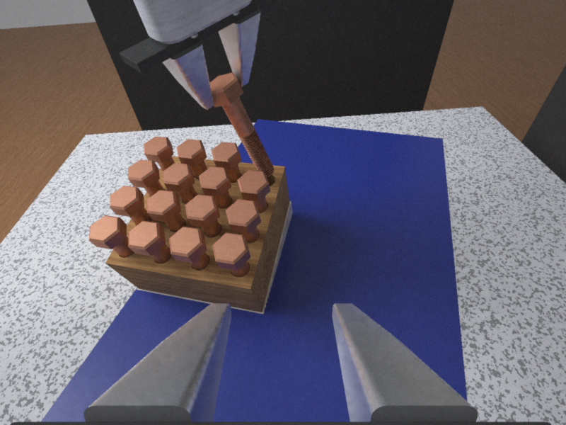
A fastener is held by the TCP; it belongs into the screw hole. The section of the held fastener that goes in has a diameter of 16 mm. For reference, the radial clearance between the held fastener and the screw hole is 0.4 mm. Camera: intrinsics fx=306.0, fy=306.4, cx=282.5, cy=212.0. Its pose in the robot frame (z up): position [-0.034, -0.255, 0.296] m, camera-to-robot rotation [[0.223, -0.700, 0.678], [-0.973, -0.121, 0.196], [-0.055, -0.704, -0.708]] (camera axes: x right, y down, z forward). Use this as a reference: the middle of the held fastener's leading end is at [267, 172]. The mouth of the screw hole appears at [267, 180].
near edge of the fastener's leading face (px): [267, 176]
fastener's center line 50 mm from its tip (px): [245, 131]
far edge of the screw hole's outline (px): [266, 174]
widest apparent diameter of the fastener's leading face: 15 px
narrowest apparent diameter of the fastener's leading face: 9 px
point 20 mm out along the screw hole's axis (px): [264, 166]
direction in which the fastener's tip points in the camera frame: [0.33, 0.61, 0.72]
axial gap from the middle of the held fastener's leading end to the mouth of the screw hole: 12.8 mm
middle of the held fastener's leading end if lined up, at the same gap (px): [265, 171]
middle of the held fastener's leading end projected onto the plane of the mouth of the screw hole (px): [268, 180]
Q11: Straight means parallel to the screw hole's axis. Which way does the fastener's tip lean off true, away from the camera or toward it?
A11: Toward
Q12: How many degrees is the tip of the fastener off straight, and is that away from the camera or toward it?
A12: 8°, toward the camera
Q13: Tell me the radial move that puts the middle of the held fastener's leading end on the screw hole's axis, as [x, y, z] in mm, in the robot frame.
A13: [0.2, 1.6, 0.0]
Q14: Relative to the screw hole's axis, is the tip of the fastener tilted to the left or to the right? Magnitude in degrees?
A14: right, 13 degrees
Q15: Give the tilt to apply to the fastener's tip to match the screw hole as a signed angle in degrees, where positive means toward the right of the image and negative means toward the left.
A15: -13°
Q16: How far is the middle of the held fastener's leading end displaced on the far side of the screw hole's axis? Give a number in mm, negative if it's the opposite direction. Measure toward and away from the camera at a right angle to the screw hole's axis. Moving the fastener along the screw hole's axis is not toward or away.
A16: -0.8
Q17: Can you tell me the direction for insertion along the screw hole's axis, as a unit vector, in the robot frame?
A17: [0.18, 0.00, -0.98]
